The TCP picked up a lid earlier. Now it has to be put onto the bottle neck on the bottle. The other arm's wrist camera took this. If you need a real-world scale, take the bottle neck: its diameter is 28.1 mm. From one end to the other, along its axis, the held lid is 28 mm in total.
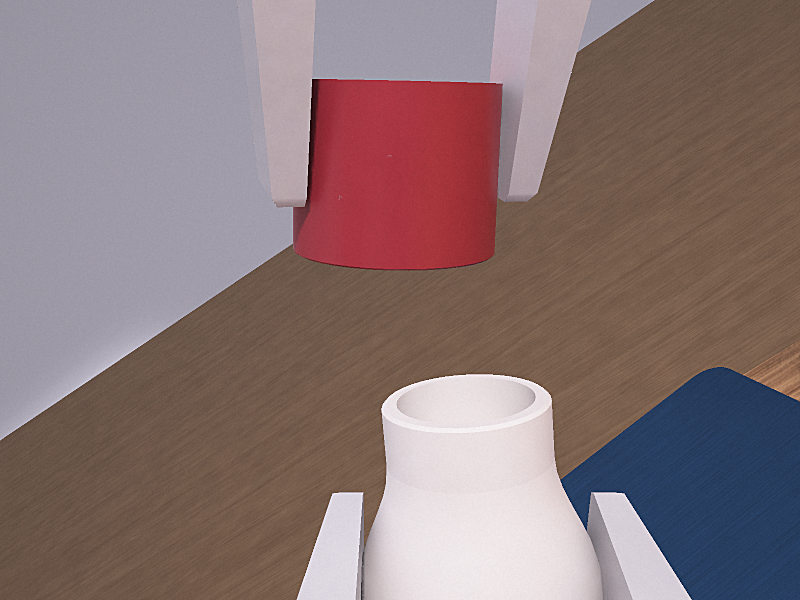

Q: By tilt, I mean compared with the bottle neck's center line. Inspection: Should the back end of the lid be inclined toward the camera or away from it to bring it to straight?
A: The back end should be inclined 2° away from the camera.
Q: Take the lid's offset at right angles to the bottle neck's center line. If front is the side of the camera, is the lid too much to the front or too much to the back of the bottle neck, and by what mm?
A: Too much to the back, 8.3 mm.
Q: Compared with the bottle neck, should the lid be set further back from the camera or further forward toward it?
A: Further forward
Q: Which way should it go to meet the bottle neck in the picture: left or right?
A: Right
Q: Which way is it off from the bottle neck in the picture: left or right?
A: Left
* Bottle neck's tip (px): x=465, y=398
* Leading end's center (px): x=394, y=250
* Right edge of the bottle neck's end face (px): x=546, y=392
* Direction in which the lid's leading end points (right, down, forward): [-0.02, 0.97, 0.24]
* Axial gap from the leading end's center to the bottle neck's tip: 24.5 mm
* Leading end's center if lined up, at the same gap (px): x=455, y=252
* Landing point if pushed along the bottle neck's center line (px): x=405, y=387
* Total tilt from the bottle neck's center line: 6°
